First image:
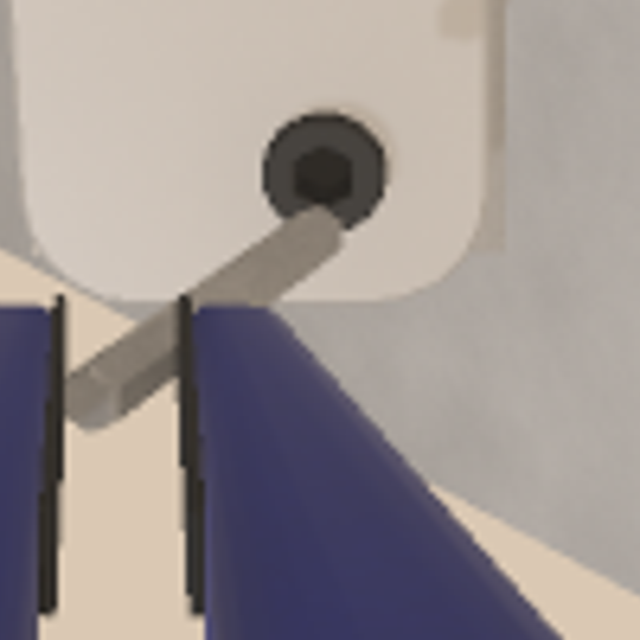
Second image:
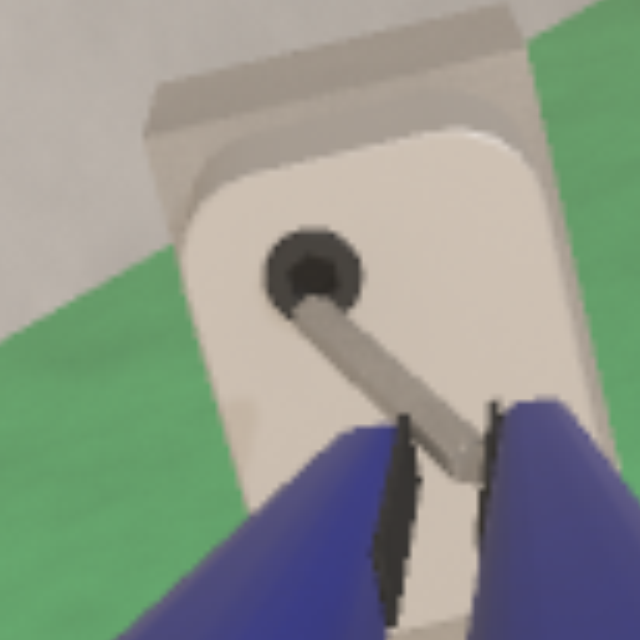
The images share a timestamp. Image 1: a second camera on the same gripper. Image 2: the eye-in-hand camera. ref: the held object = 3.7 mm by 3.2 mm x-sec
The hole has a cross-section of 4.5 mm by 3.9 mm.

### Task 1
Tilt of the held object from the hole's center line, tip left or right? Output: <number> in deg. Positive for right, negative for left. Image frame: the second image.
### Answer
-18.3
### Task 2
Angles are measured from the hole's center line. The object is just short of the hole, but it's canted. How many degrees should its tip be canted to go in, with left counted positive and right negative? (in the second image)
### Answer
-18.3°
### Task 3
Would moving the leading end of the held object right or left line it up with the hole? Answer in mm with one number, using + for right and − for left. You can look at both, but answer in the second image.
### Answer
0.1
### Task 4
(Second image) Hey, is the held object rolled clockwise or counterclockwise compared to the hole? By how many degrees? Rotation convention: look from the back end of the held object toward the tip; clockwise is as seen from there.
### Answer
Unclear from this view: probably between 20.0° clockwise and 9.0° counterclockwise. I'd look again from closer, or from another side.
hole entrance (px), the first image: [323, 177]
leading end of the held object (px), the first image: [319, 232]
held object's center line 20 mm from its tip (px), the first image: [202, 317]
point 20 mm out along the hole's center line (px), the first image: [314, 279]
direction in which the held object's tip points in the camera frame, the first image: [0.40, -0.24, 0.88]
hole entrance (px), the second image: [313, 280]
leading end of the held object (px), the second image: [312, 315]
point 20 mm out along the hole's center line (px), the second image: [313, 354]
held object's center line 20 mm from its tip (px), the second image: [396, 392]
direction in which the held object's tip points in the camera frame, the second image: [-0.41, -0.33, 0.85]
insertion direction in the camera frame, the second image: [-0.11, -0.35, 0.93]
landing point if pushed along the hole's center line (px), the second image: [312, 277]
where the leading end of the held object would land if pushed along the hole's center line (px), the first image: [323, 181]
